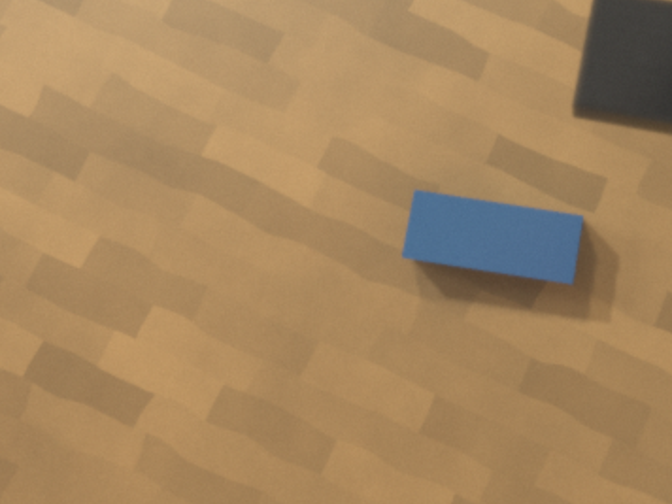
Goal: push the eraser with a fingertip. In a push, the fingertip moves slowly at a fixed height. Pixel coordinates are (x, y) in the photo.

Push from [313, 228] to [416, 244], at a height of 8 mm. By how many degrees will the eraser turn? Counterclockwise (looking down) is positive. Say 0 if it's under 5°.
0
